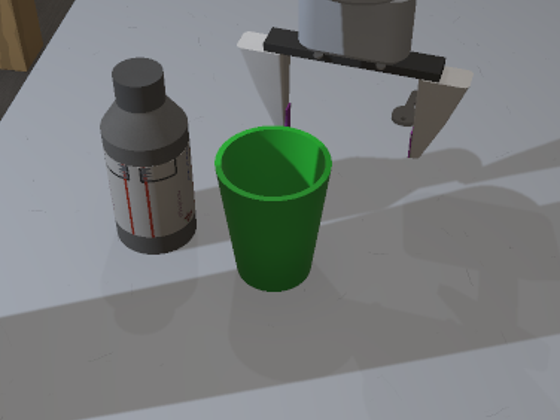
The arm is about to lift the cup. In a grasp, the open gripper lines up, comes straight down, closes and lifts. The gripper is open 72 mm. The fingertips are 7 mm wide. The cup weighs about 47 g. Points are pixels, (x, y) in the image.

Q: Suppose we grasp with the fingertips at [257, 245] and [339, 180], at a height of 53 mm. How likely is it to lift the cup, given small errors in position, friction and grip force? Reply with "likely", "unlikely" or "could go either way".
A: could go either way
